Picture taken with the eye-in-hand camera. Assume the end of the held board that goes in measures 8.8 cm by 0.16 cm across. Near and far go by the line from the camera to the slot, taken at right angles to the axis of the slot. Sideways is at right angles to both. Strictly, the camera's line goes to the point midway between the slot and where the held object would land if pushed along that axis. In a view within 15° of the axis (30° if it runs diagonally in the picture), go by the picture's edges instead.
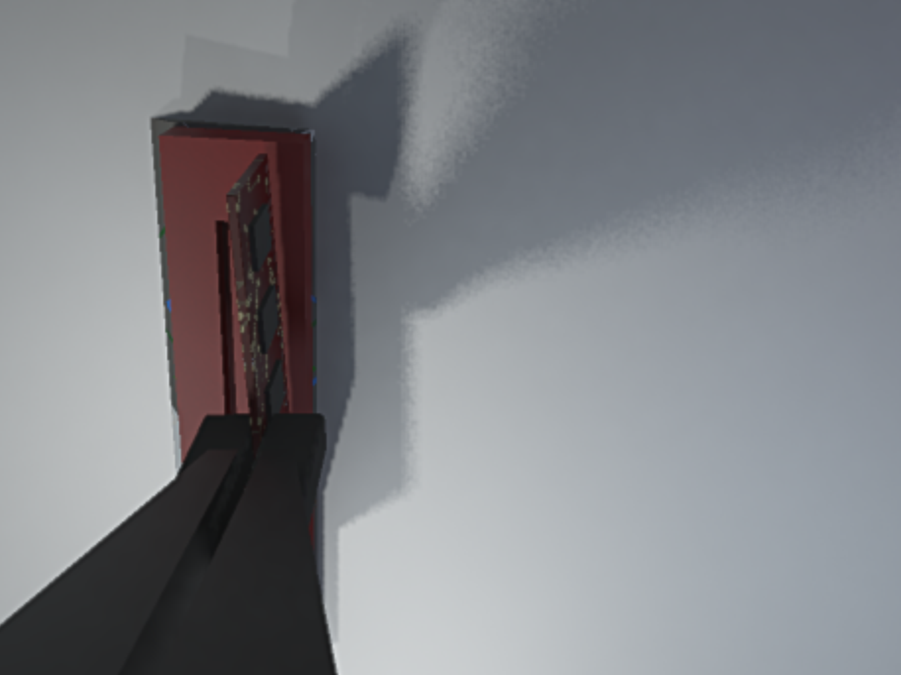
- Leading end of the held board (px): (283, 386)
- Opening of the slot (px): (232, 441)
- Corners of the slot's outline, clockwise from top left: (215, 227), (228, 228), (245, 619), (234, 619)
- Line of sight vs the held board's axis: 25 degrees
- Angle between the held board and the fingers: 0 degrees
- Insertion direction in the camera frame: [-0.01, -0.44, 0.90]
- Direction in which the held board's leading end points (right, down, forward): [-0.01, -0.47, 0.88]
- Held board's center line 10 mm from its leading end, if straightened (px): (275, 406)
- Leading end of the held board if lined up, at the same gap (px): (229, 447)
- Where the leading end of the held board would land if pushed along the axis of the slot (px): (285, 381)

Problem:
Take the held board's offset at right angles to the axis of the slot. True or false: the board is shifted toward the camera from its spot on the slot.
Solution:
True

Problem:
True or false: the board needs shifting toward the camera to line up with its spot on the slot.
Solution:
False

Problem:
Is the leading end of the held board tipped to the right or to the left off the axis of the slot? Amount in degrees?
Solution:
1 degree left

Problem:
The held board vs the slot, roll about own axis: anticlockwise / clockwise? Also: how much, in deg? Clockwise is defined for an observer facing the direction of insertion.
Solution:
3 degrees anticlockwise

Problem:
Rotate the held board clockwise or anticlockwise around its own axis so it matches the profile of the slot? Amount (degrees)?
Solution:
3 degrees clockwise

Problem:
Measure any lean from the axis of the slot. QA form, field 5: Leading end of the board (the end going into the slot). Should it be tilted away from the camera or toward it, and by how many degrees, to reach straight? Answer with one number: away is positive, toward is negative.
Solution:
2°

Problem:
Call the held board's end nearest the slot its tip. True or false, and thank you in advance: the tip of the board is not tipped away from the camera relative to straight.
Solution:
True
